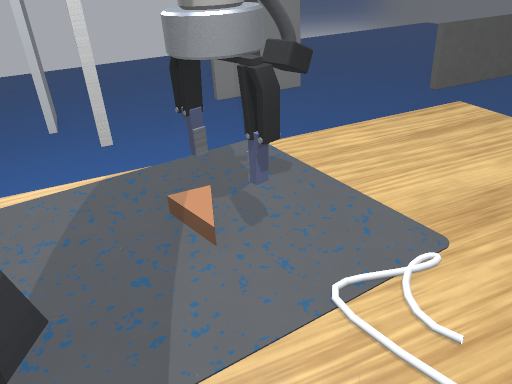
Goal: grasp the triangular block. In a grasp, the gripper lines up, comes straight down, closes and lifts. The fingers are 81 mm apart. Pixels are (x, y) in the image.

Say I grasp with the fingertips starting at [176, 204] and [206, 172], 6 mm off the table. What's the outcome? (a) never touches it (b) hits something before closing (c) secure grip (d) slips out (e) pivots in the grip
b
